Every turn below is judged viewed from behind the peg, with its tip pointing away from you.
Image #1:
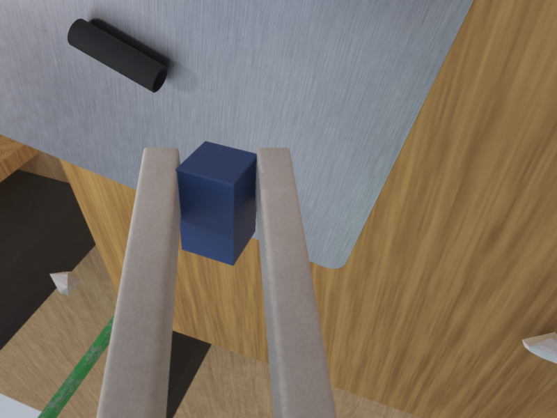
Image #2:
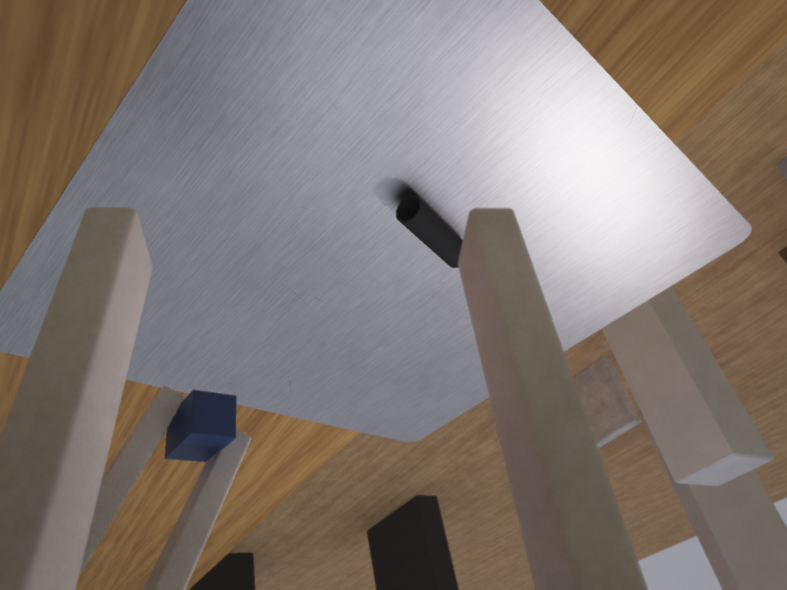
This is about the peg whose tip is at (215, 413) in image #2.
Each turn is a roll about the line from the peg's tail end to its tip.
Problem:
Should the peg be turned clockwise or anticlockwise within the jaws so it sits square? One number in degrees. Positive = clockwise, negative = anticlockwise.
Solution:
-26
